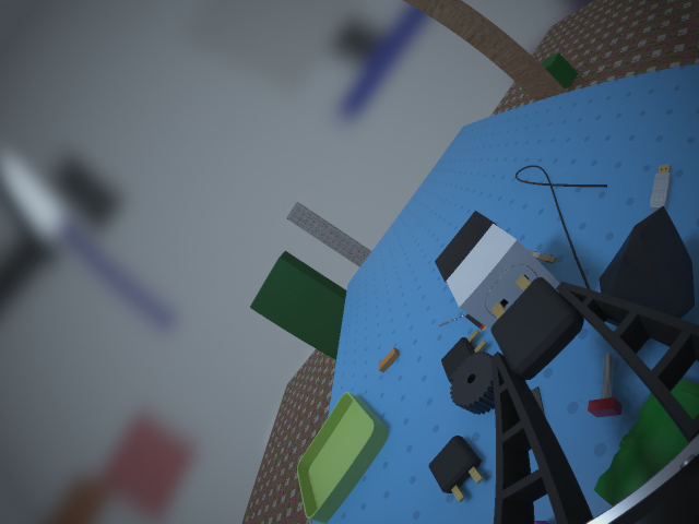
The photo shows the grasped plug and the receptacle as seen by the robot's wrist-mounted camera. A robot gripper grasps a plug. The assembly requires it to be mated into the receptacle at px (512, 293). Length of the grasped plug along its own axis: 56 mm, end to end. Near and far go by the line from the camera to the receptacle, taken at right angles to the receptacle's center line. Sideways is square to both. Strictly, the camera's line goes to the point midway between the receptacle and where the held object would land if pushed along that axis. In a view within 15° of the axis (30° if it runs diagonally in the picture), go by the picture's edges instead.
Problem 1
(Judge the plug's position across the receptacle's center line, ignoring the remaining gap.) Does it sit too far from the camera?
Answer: No.

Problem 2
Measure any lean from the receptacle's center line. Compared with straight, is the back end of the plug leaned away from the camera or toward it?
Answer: Away from the camera
